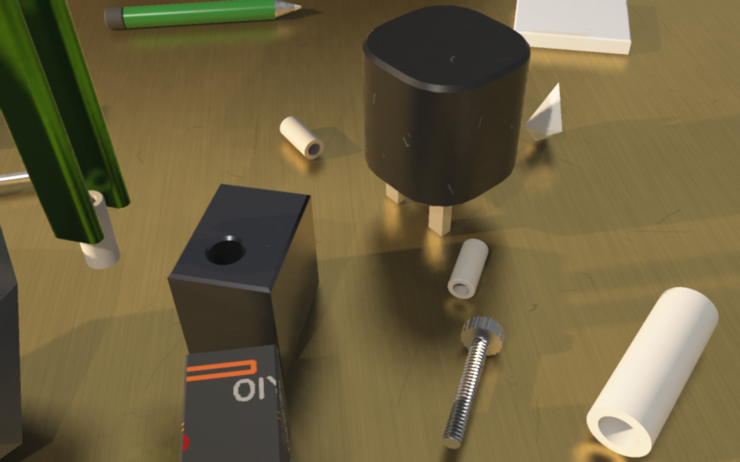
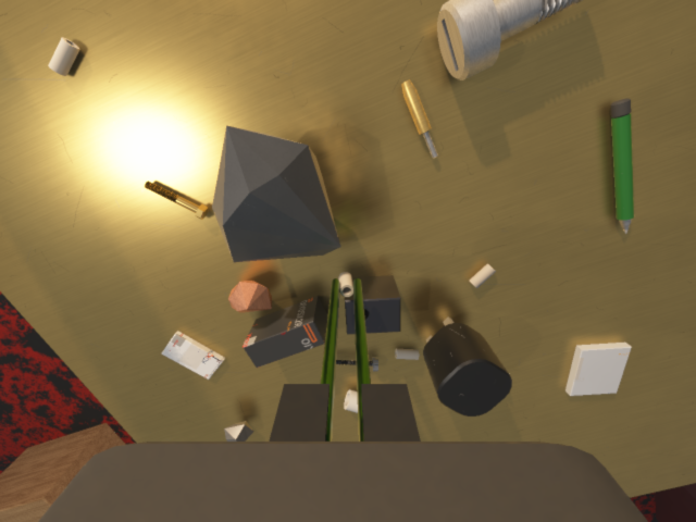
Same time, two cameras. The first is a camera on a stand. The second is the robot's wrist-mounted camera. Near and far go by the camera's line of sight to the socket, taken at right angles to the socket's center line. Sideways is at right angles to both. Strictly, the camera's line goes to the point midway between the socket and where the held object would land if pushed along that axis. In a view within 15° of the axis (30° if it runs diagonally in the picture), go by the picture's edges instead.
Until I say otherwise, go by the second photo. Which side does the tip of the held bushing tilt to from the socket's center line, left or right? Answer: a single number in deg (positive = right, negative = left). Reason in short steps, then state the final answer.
Tip at (345, 277)
10 mm back along its center line: (346, 284)
If it were straight, that would be at (345, 284)
The difference has a component of 1.0 px right
At about 1.62 px/mm, that's 1.0 / 1.62 = 0.6 mm
Its rear end leans asin(0.6 / 10) = 3° that way, so its tip points left
Final answer: -3
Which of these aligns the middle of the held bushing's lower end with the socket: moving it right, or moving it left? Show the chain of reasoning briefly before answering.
Tip at (345, 277), socket at (362, 315)
Gap along the axis ≈ 1.3 mm
Pushed straight in, it lands at (345, 277)
Its miss has a component of 15.0 px left
Scale that way ≈ 1.49 px/mm
Offset = 15.0 / 1.49 = 10.1 mm
Final answer: right
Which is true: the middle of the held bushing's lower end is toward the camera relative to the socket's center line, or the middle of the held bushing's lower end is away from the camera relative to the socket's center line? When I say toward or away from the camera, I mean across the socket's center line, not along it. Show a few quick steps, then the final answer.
The second photo: tip at (345, 277), socket at (362, 315)
The first photo: tip at (103, 258), socket at (225, 250)
Let g be the gap along the axis, d the offset away from the second photo's camera, and s the offset to the right in the second photo
s ≈ -10.1 mm
In the second photo it looks -24.7 mm out along the axis: 0.53 g + 0.85 d + 0.04 s = -24.7
In the first photo it looks 4.3 mm out along the axis: 0.73 g - 0.32 d + 0.61 s = 4.3
Solving: g = 1.4 mm, d = -29.5 mm
Final answer: toward
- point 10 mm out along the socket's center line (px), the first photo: (220, 222)
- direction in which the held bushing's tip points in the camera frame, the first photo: [0.01, 0.77, 0.64]
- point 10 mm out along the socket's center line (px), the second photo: (362, 323)
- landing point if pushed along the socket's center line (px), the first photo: (104, 261)
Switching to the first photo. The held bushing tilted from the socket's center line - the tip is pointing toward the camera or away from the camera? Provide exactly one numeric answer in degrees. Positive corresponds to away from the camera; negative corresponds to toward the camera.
-3
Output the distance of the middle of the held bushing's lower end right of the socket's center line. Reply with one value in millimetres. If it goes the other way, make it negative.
-30.1
